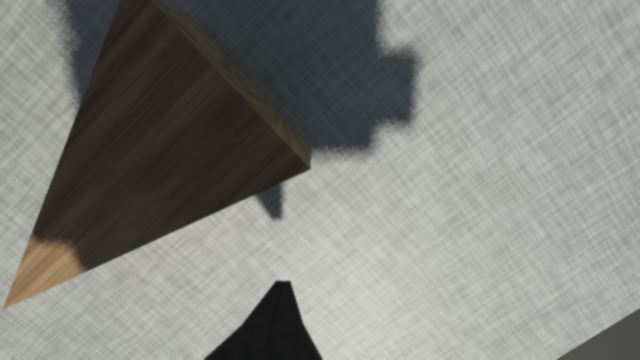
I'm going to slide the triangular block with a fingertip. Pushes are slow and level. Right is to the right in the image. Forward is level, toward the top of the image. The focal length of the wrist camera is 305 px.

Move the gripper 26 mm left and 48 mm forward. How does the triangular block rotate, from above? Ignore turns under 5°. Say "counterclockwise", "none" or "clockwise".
counterclockwise

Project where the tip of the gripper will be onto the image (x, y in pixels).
[187, 160]

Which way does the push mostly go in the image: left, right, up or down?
up

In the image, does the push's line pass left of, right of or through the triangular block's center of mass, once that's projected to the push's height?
Right of it
